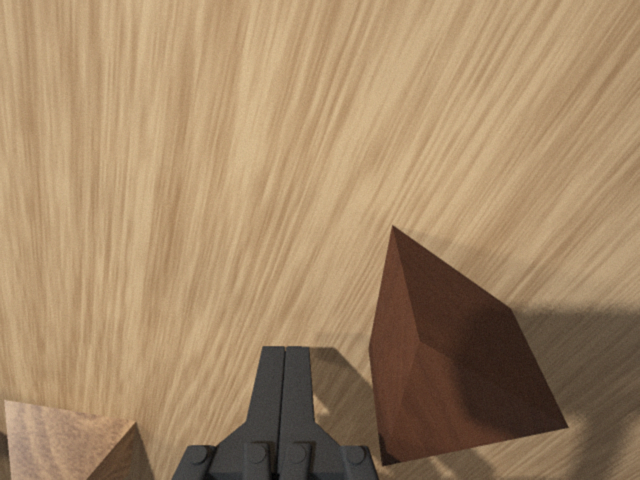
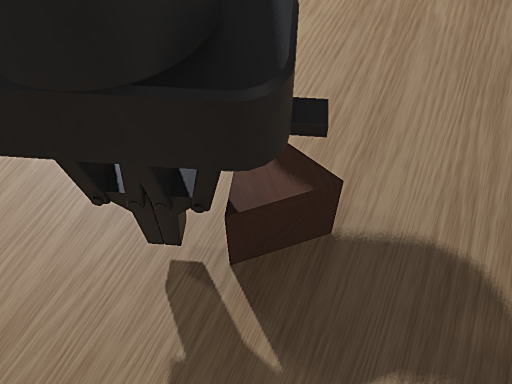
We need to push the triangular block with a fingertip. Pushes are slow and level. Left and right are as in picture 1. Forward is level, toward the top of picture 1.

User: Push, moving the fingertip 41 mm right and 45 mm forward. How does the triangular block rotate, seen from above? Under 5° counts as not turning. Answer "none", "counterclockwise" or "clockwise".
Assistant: clockwise
